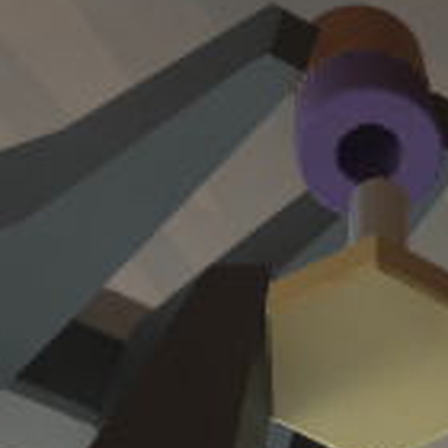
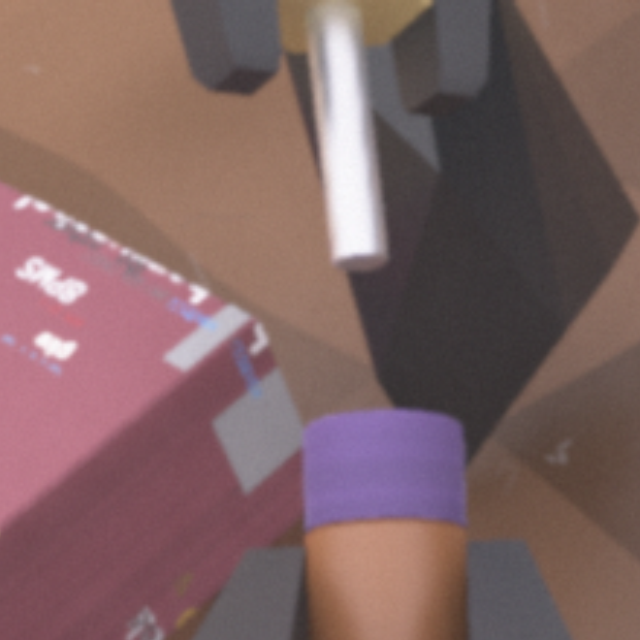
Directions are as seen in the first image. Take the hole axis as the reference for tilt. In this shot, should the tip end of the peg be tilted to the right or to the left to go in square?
It should be tilted to the left.

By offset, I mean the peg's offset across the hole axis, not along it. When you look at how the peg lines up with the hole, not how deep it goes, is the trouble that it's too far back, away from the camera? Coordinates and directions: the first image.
No

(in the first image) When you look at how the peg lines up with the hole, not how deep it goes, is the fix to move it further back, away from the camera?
Yes
